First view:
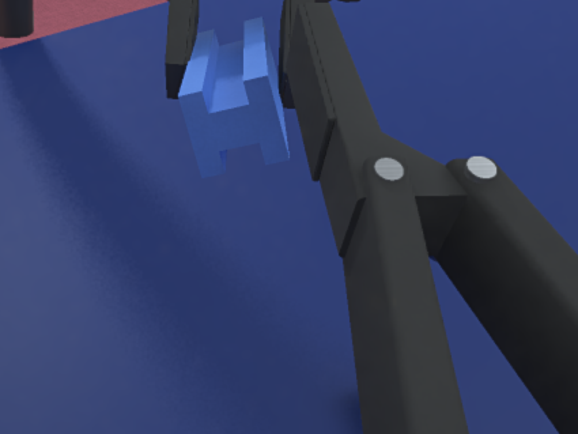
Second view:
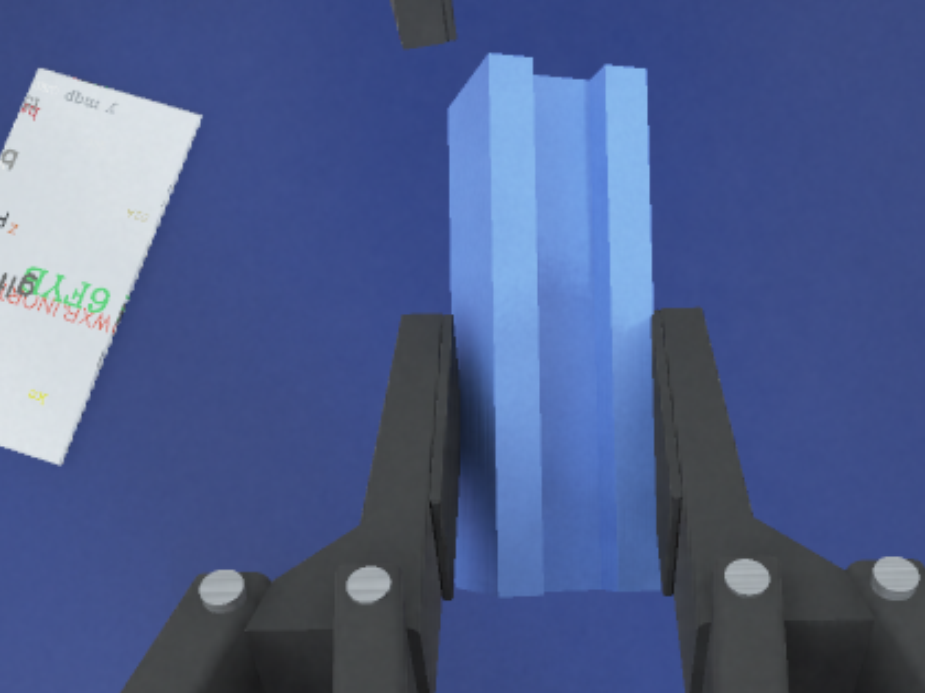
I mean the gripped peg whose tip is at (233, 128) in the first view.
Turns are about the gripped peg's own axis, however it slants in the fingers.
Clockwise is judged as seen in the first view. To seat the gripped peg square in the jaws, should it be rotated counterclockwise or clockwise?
clockwise
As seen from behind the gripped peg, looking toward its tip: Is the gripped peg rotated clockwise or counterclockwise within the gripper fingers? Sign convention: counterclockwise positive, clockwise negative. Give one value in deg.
-18.8
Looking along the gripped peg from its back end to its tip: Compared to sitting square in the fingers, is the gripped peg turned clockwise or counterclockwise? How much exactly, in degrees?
clockwise, 18.8°
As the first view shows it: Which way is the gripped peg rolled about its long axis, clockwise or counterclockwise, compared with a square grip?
counterclockwise
